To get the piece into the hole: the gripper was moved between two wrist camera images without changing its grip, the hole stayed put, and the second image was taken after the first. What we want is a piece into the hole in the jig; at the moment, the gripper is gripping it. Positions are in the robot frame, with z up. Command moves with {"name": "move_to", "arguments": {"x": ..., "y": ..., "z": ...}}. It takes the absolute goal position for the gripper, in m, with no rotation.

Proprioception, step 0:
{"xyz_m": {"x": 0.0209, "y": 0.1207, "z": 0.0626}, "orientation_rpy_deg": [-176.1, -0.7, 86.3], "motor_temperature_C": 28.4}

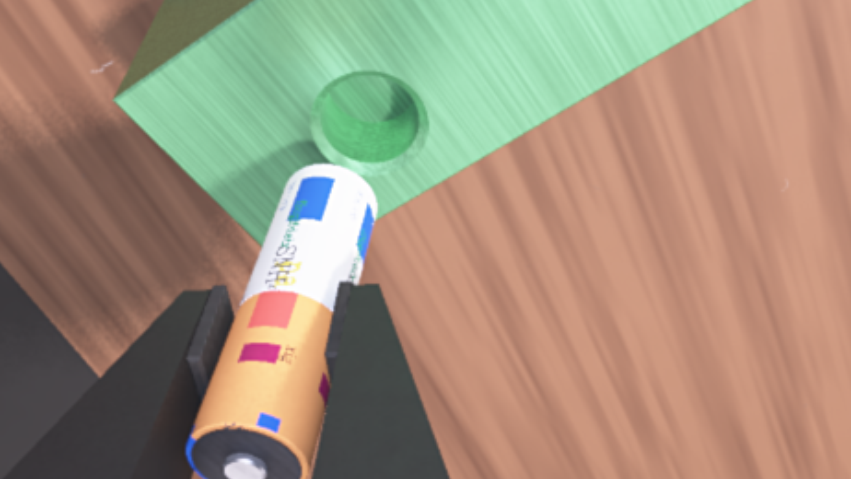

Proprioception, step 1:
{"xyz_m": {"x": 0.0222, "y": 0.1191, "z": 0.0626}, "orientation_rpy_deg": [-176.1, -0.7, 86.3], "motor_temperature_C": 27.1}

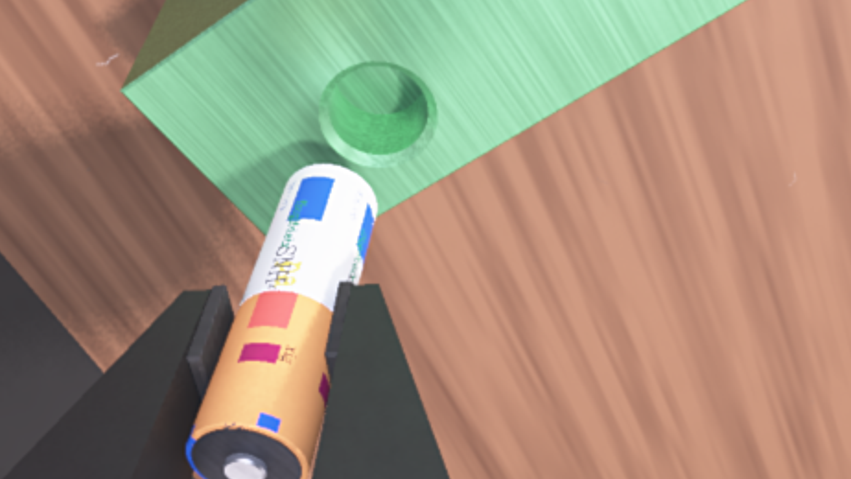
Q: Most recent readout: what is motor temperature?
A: 27.1 C
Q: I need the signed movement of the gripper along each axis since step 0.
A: {"x": 0.0013, "y": -0.0016, "z": 0.0000}
